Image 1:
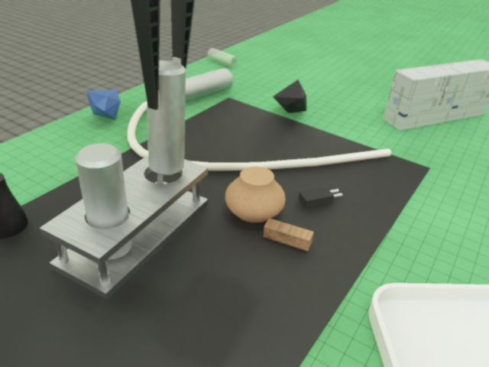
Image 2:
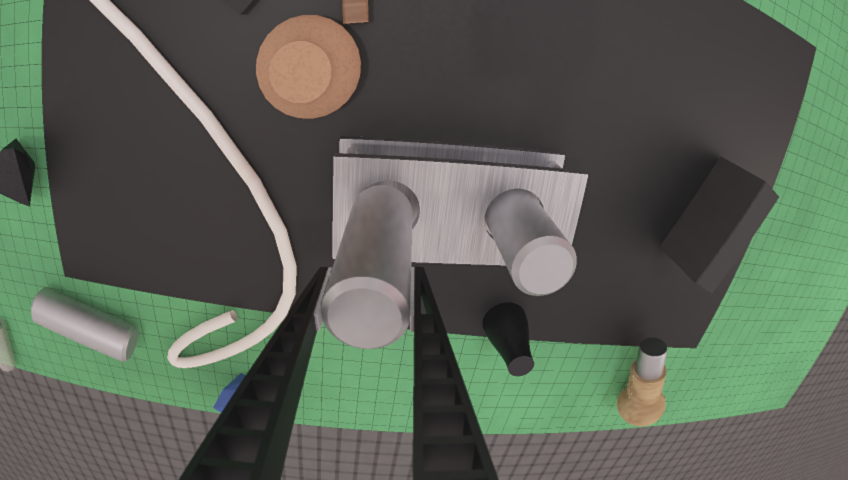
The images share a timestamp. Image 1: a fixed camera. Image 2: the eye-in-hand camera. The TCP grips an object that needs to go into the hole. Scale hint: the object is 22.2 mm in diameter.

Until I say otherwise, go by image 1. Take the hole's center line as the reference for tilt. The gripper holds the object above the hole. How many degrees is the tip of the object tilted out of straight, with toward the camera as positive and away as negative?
+3°
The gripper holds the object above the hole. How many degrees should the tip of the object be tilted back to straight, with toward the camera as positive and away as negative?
-3°
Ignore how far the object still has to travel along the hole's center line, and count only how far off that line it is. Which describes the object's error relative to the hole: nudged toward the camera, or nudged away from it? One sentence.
It's nudged away from the camera.
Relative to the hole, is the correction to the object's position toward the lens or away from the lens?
Toward the lens
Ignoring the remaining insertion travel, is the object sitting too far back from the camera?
Yes.
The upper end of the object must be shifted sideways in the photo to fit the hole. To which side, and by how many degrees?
Left, 2°
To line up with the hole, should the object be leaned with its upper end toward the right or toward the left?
Its upper end should be leaned toward the left.
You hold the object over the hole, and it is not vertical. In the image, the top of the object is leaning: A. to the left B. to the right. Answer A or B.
B
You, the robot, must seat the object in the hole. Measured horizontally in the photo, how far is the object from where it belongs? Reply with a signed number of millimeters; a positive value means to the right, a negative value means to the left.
+2.2 mm
